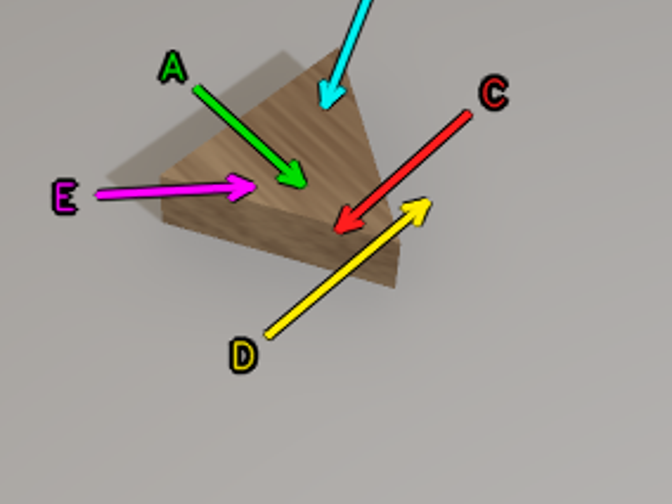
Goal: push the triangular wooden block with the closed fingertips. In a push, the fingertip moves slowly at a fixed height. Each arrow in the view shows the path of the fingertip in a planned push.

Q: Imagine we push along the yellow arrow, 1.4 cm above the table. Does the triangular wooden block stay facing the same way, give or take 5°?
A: No
